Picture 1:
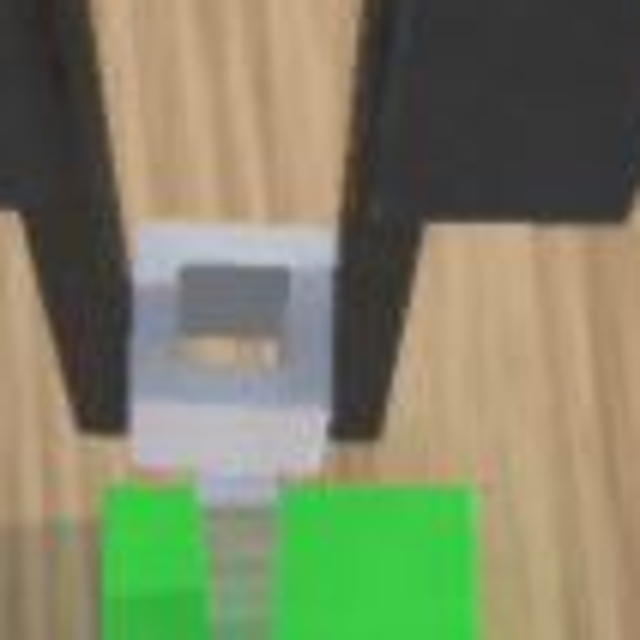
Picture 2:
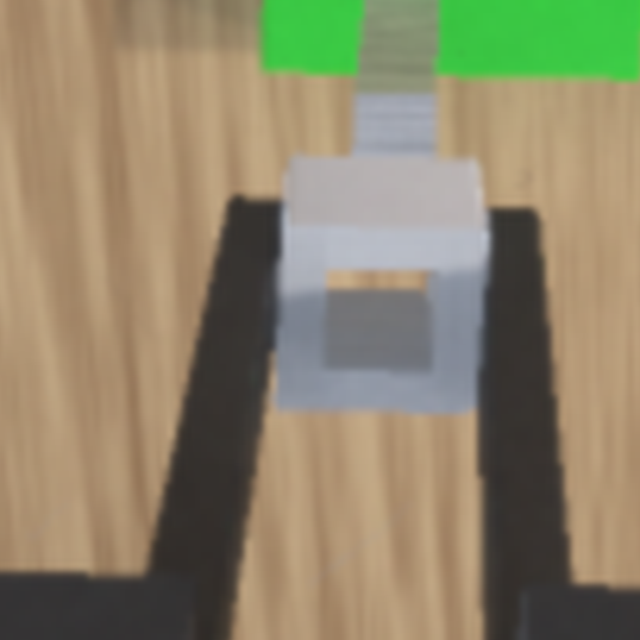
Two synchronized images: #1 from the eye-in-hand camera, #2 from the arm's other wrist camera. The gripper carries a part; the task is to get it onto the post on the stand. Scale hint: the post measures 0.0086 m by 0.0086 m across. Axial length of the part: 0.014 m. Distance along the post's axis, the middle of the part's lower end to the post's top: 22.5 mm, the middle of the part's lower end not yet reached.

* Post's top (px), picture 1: [237, 468]
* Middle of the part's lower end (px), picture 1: [227, 385]
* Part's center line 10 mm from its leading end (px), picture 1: [231, 336]
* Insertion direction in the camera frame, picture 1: [-0.01, 0.23, 0.97]
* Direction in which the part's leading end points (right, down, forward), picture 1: [-0.06, 0.27, 0.96]
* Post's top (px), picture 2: [394, 132]
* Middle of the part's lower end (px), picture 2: [378, 242]
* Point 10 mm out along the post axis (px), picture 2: [392, 177]
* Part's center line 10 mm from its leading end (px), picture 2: [380, 296]
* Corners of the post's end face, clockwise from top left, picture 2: [354, 93], [437, 95], [434, 170], [352, 168]
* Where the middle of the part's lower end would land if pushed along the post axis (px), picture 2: [386, 134]
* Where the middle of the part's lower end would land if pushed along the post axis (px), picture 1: [229, 471]

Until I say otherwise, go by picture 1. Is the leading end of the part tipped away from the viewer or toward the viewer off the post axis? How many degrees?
Toward, 2 degrees

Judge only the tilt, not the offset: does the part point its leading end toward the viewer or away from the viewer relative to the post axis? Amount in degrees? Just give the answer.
Toward, 2 degrees

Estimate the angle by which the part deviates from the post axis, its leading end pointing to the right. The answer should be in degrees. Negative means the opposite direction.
-3

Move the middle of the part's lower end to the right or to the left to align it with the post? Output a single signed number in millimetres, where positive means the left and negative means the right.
-0.9

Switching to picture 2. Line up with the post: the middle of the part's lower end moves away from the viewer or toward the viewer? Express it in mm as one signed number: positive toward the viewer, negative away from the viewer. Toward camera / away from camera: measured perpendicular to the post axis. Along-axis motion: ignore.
0.3
